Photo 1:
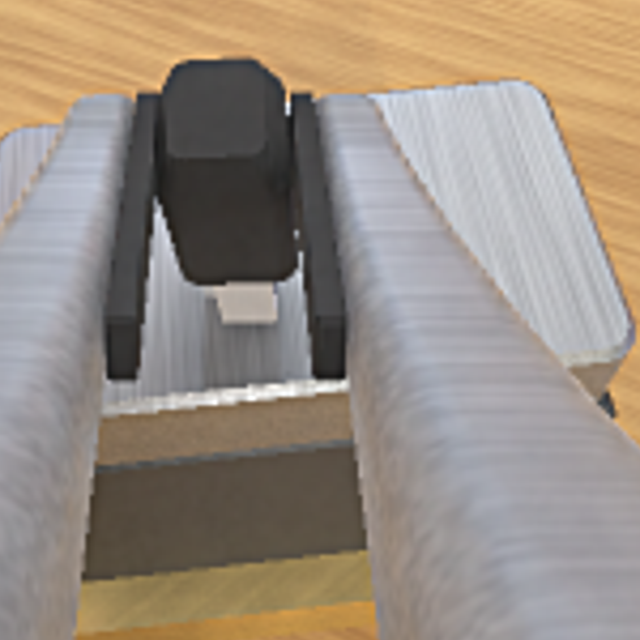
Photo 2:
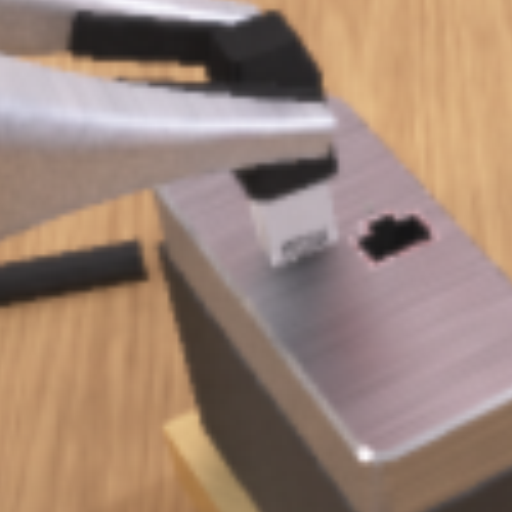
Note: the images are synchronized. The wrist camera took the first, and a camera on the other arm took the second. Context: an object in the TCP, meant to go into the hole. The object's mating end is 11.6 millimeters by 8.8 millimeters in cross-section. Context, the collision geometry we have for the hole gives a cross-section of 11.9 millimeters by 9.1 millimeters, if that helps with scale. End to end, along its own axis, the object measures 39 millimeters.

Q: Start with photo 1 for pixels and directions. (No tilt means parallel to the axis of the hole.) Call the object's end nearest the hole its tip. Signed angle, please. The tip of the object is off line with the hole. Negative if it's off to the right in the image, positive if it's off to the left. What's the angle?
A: -4.0°
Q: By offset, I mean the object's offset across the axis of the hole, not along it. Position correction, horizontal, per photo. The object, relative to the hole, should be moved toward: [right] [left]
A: Right
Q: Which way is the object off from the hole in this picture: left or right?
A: left
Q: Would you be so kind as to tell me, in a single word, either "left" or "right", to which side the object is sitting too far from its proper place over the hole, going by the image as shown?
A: left
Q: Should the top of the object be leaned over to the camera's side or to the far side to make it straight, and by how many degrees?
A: To the far side, 2.1 degrees.
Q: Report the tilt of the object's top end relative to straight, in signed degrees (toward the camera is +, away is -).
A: +2.1°
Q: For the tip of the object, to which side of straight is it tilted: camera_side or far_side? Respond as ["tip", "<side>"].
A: ["tip", "far_side"]
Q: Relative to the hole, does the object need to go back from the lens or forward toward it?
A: Back from the lens, 15 mm.
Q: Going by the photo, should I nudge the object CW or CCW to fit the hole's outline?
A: Nudge it 5.4° CCW.
